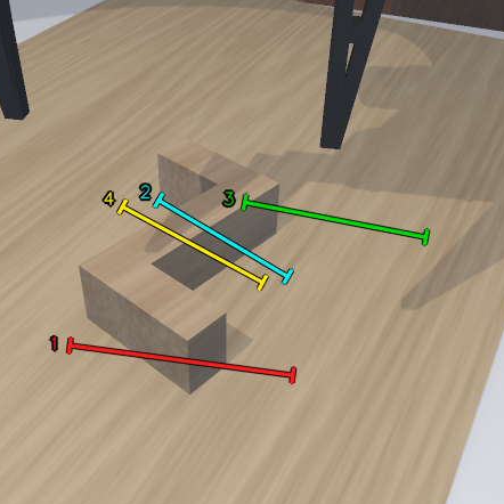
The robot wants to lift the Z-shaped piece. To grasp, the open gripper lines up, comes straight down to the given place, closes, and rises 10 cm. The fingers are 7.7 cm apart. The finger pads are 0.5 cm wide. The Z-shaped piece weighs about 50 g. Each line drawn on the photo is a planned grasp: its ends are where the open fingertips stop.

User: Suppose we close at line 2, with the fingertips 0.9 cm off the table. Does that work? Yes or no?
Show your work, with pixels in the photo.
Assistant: Open fingertips: [158, 200] and [287, 276]
Way in: clear.
The fingers overlap it by 1.8 cm from their tips.
Width at the pads: 1.8 cm
Once gripped, the pads press on it head-on.
Weight: about 50 g
Center of mass: [187, 247], 1.8 cm horizontally from the middle of where it's gripped
The pads can hold that.
Answer: Yes
